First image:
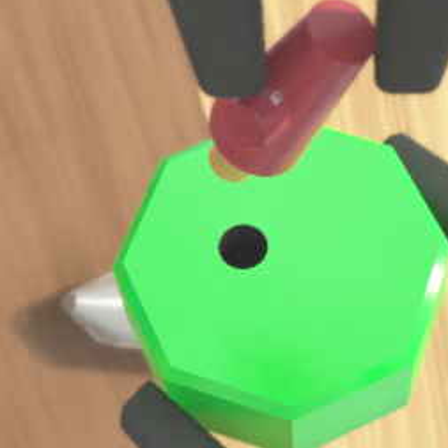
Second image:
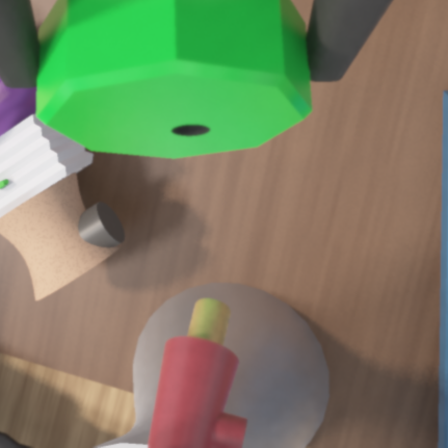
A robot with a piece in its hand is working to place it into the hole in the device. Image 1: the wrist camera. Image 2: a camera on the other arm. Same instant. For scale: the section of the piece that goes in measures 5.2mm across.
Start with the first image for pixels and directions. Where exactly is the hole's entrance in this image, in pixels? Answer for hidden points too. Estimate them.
[243, 246]
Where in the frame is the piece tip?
[230, 161]
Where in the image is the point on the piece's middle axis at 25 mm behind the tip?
[329, 45]
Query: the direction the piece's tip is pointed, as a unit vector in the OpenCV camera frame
[-0.41, 0.44, 0.80]
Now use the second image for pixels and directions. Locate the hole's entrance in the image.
[190, 130]
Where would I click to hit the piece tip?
[213, 306]
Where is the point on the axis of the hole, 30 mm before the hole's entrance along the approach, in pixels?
[196, 324]
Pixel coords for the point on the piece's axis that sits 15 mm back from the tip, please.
[189, 405]
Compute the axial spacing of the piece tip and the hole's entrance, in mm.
27.7 mm
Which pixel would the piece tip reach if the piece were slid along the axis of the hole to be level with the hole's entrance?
[206, 125]
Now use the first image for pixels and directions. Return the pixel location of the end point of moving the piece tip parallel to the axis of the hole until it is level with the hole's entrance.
[241, 270]
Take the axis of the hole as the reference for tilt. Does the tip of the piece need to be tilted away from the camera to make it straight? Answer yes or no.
no
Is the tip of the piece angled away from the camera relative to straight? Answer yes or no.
yes
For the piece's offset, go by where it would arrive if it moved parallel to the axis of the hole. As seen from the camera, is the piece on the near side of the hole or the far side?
near
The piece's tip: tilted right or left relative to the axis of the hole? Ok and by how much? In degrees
Left, 24 deg
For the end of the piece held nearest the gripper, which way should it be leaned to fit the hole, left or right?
left
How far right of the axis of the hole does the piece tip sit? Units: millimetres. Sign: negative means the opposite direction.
-0.4
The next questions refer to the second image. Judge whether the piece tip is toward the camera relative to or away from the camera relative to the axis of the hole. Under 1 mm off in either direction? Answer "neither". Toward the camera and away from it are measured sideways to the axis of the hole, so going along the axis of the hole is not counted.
Toward
